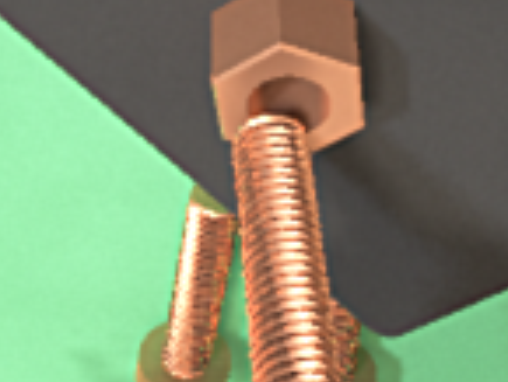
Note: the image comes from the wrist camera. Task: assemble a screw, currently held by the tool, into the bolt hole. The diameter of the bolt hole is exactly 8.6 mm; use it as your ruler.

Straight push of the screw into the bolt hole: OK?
No. Swing the screw's back end 4° to the left, pivoting on its tip. Move the screw 2 mm to the right and 4 mm nearer to the camera. Then push it straight in.
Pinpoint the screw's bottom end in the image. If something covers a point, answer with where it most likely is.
[269, 139]
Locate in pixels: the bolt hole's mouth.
[289, 106]
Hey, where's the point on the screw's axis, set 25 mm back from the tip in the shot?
[292, 339]
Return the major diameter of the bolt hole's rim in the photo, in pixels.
85 px
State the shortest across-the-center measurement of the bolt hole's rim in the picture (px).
59 px
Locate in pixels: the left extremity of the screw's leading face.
[232, 142]
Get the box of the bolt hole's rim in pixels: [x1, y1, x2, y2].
[246, 75, 331, 135]
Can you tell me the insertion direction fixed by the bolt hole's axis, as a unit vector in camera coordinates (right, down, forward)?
[-0.04, -0.73, 0.68]
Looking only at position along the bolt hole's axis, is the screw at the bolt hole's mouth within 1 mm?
yes
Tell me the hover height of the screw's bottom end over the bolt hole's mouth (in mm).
0 mm
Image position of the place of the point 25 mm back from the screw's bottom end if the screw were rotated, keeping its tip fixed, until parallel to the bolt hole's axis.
[273, 339]
